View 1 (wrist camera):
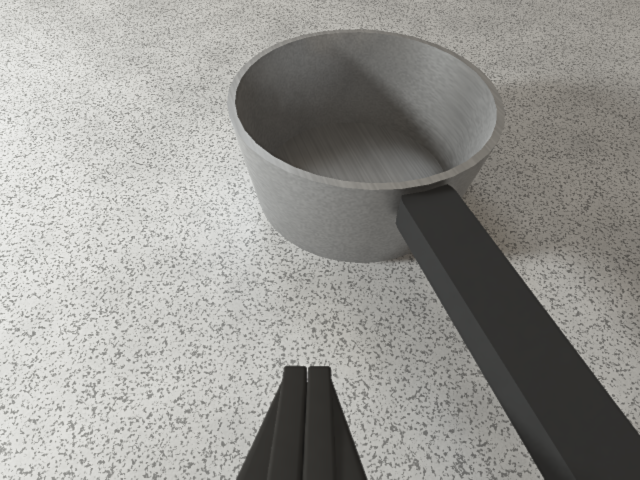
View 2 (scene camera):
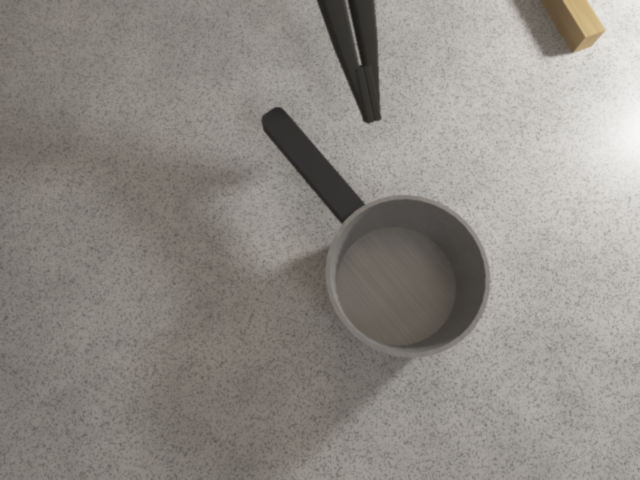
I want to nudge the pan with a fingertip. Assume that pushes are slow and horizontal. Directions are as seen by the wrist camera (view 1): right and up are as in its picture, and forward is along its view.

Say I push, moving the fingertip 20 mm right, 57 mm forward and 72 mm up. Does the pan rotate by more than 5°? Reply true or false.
false

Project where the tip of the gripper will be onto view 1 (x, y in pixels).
(360, 164)

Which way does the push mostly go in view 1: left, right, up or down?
up

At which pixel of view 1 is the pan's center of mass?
(363, 162)

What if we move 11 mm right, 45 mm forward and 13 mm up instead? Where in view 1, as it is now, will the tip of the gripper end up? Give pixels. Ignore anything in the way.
(338, 313)
